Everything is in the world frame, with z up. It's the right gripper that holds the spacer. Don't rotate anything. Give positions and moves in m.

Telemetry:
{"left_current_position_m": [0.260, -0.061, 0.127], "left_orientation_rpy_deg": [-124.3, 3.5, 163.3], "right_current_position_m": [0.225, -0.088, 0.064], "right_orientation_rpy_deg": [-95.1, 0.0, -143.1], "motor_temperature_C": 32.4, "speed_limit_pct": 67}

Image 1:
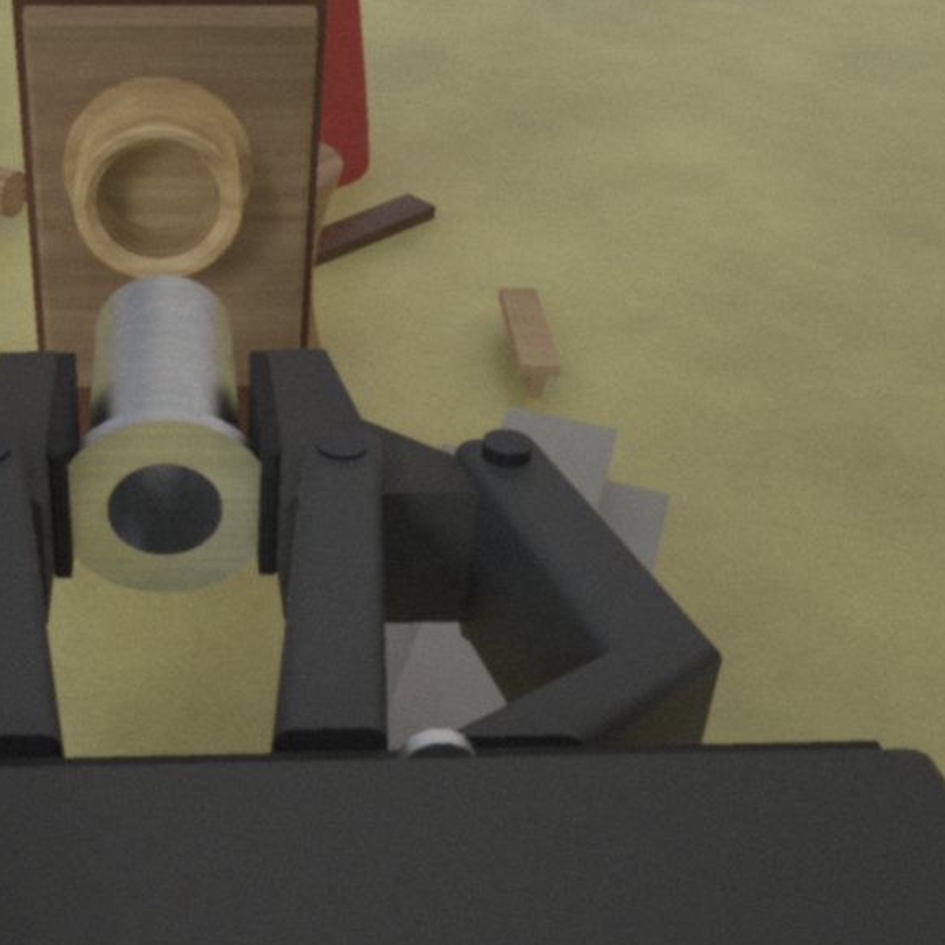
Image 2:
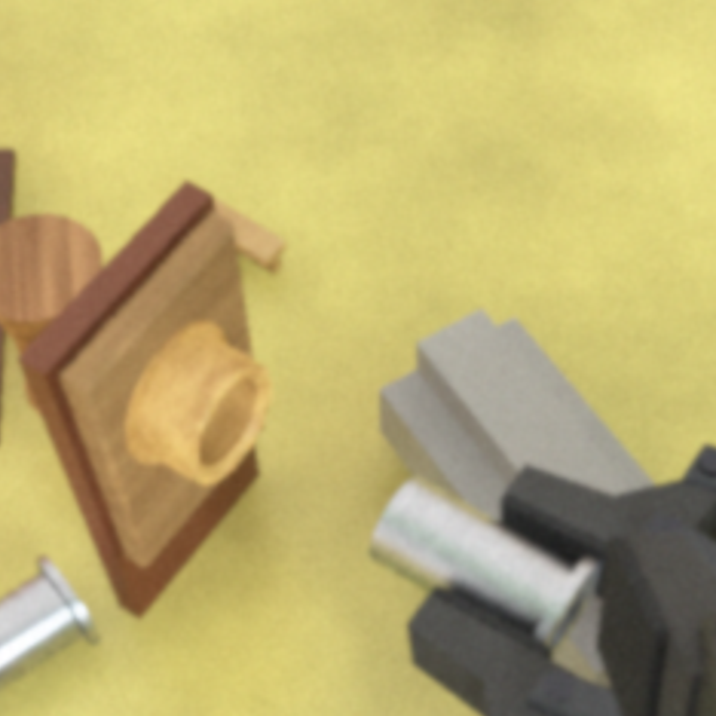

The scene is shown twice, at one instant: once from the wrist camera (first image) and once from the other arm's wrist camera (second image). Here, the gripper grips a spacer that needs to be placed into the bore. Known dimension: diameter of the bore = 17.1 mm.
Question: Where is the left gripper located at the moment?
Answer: [0.260, -0.061, 0.127]
